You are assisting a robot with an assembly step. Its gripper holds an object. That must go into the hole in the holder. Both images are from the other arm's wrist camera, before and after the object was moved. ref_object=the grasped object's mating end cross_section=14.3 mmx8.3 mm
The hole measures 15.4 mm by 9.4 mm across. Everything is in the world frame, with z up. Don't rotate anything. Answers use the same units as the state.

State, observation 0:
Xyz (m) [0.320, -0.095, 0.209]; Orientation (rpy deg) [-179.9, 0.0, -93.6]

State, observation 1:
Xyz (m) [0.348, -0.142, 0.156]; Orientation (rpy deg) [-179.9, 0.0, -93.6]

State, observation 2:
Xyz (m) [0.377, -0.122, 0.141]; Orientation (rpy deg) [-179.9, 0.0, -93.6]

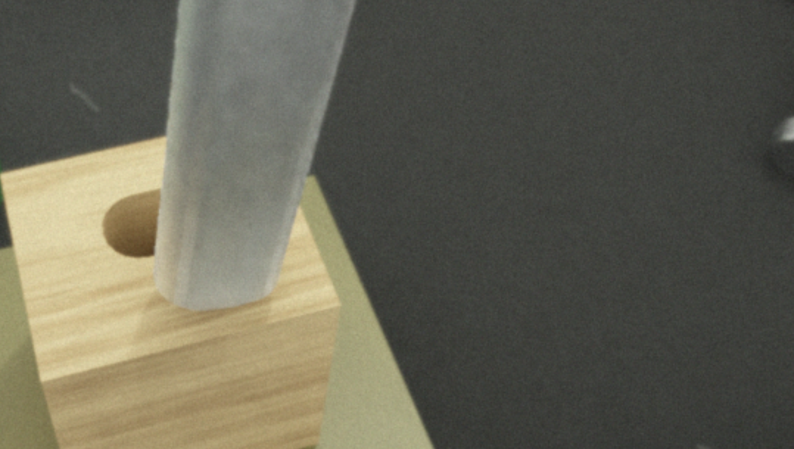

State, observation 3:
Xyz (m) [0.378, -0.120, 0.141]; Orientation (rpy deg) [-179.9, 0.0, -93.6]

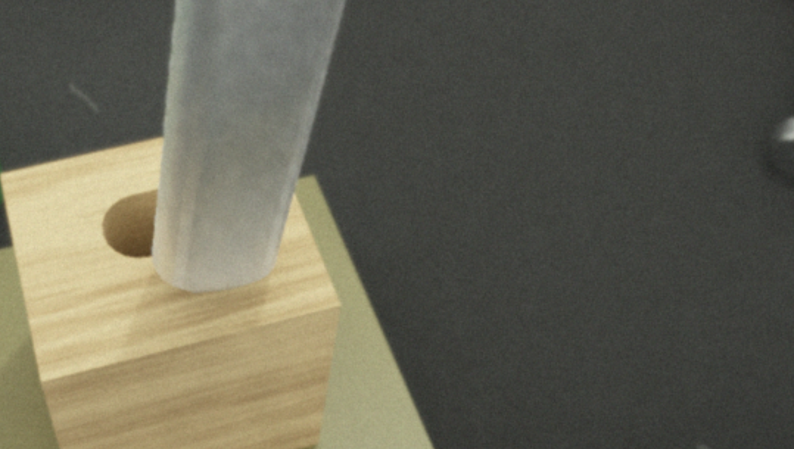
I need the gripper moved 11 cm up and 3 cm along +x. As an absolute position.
[0.408, -0.120, 0.251]
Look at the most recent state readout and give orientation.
[-179.9, 0.0, -93.6]
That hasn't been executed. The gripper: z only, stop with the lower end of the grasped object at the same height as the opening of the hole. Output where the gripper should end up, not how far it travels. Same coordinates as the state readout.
[0.378, -0.120, 0.140]
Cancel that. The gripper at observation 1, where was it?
[0.348, -0.142, 0.156]
